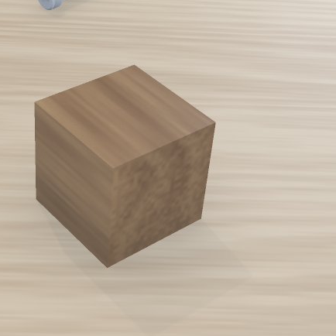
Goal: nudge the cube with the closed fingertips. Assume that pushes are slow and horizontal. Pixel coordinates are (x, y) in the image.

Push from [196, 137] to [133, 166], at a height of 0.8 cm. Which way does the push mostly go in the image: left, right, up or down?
left

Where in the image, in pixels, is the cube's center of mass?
[121, 162]

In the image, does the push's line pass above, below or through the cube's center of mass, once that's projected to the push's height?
Above it

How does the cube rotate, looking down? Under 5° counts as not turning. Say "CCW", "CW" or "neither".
CCW
